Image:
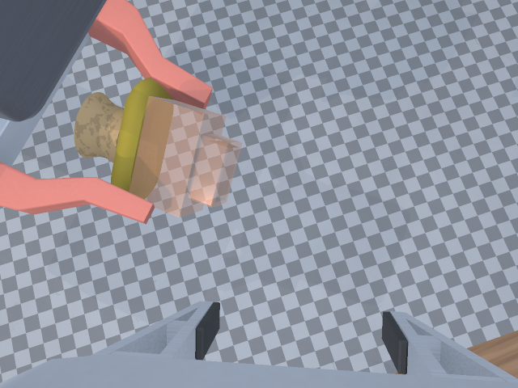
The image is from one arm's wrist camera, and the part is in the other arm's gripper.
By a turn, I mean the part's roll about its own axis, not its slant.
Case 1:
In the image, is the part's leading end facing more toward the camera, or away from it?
Toward

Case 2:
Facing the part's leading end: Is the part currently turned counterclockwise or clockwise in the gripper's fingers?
Counterclockwise

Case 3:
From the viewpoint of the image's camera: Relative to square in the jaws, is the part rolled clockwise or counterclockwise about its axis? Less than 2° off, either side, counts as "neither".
Counterclockwise

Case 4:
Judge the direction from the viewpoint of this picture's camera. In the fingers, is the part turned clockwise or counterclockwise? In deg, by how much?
Counterclockwise, 27°
